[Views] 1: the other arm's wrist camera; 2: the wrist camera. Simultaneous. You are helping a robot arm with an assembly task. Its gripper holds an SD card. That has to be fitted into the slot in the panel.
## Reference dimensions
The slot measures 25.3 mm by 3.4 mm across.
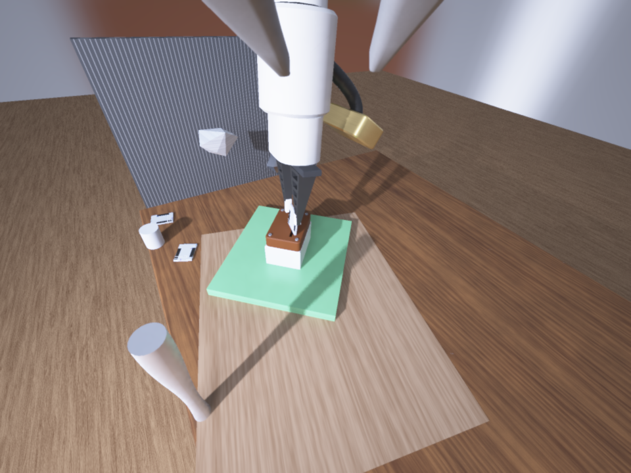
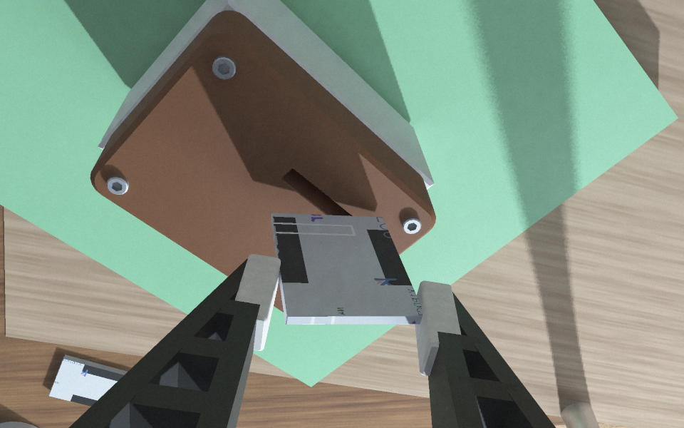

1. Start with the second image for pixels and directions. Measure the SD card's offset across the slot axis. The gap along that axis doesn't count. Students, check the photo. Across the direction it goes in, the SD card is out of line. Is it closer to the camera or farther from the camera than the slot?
Farther
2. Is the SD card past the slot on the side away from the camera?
Yes
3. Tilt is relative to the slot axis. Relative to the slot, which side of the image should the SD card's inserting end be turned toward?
Right
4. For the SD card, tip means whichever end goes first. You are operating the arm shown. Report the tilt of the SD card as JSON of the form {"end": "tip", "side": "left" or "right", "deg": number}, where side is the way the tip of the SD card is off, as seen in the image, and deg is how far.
{"end": "tip", "side": "left", "deg": 6}
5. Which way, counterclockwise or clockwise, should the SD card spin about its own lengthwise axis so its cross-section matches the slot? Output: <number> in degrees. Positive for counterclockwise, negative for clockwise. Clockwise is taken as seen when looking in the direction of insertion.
-36
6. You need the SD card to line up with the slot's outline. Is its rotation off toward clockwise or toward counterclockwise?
It's off toward counterclockwise.
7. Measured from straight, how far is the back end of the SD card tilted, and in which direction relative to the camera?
2°, toward the camera
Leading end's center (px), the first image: (291, 228)
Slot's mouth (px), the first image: (292, 230)
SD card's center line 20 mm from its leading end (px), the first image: (293, 217)
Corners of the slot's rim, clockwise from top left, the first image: (294, 223), (296, 224), (291, 236), (288, 236)
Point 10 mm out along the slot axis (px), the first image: (292, 224)
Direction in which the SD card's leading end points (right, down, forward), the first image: [-0.14, 0.69, 0.71]
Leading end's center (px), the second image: (327, 218)
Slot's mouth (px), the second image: (330, 208)
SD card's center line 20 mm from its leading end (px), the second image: (344, 276)
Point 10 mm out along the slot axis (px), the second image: (333, 236)
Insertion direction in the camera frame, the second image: [-0.07, -0.57, 0.82]
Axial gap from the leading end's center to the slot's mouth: 2.3 mm
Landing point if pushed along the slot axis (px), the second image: (327, 212)
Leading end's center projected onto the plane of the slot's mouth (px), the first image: (291, 230)
